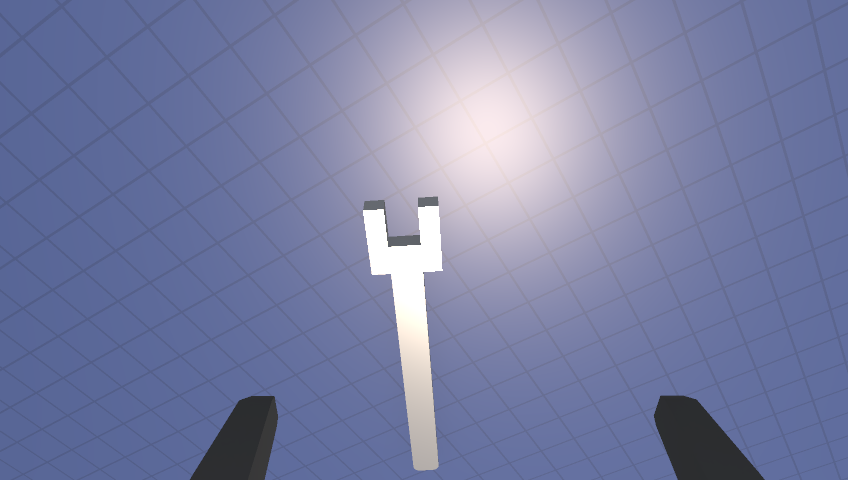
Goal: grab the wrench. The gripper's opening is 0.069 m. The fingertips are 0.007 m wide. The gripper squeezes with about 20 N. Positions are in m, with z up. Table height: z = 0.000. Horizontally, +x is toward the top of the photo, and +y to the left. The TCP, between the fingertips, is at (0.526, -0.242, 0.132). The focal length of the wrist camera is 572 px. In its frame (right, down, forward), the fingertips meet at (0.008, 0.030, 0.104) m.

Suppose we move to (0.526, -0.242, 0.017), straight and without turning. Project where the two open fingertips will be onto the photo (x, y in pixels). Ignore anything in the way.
(343, 151) and (539, 152)

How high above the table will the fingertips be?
0.017 m

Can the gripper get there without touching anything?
Yes.

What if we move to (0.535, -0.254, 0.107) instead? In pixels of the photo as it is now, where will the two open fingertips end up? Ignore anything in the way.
(355, 280) and (681, 281)

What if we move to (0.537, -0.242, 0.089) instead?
(307, 227) and (601, 229)

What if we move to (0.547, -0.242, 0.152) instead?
(224, 407) and (742, 406)

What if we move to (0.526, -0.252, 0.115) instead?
(343, 340) and (675, 340)

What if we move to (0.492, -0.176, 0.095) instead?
(72, 386) and (333, 385)

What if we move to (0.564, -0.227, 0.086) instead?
(225, 112) and (548, 114)

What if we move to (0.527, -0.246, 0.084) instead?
(331, 251) and (604, 251)
